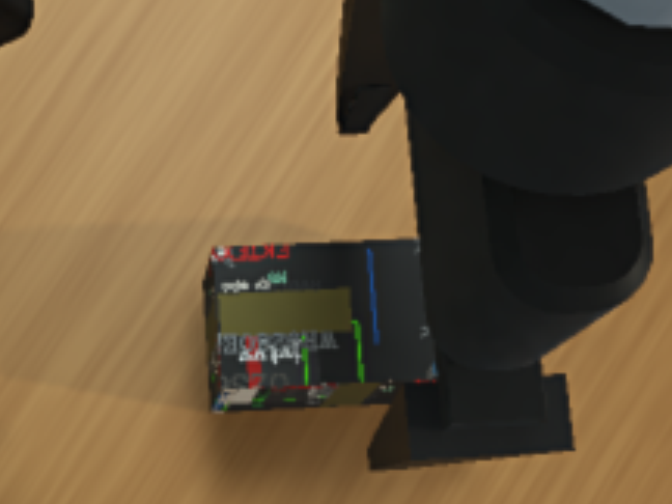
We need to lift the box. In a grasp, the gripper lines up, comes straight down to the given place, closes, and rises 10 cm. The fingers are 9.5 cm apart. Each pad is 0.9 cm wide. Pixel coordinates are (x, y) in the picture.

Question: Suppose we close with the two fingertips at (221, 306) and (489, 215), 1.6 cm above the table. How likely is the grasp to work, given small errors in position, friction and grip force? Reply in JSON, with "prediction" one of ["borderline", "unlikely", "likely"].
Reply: {"prediction": "unlikely"}
